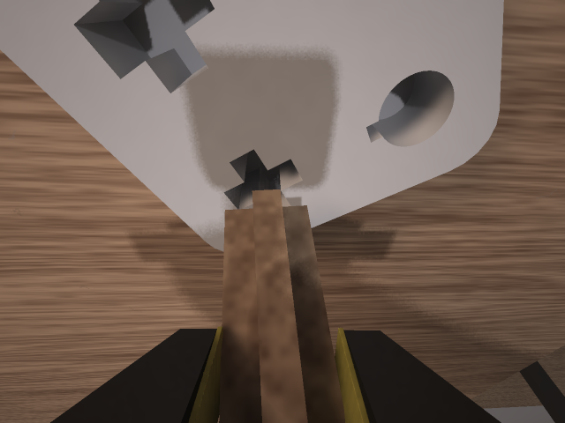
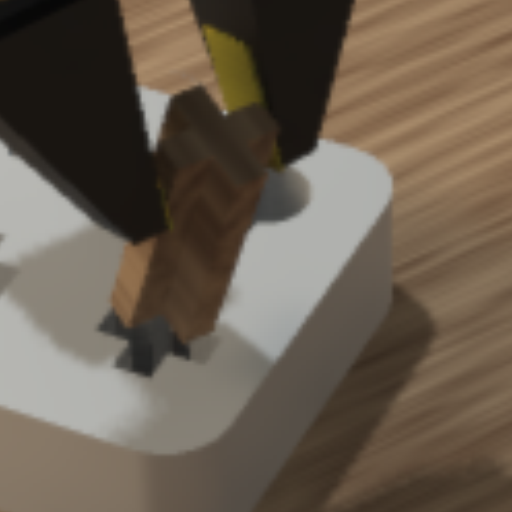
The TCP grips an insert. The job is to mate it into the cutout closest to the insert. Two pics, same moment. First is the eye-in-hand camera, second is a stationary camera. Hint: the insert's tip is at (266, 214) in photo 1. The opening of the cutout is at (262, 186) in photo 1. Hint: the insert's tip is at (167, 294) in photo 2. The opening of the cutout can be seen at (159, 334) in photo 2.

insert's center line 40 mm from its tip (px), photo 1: (281, 410)
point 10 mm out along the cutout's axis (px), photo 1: (262, 208)
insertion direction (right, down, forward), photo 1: [-0.05, -0.64, 0.77]
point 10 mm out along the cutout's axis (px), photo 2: (156, 291)
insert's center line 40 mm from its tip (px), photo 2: (211, 157)
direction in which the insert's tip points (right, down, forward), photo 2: [-0.19, 0.52, 0.83]
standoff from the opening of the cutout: 10.2 mm
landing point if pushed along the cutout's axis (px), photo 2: (169, 337)
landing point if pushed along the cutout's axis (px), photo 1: (266, 191)
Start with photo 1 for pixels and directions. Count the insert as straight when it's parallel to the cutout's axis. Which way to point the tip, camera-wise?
Away from the camera.
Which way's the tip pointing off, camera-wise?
Toward the camera.
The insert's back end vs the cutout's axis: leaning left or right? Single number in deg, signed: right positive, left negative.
4
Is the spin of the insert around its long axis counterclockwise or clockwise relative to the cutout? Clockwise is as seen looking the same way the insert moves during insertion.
clockwise
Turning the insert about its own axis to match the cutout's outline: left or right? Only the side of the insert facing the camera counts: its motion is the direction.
left
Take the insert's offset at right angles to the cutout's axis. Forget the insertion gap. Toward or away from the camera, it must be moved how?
Toward the camera
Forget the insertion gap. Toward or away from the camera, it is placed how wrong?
Too far away from the camera
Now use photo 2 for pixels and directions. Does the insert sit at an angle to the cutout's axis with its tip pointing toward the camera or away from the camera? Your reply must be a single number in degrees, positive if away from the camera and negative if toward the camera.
14
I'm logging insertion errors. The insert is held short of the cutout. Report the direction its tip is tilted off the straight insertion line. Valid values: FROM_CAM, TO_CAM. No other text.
FROM_CAM
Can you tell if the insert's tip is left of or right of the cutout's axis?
right
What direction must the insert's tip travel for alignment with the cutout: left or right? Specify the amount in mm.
left, 1.8 mm
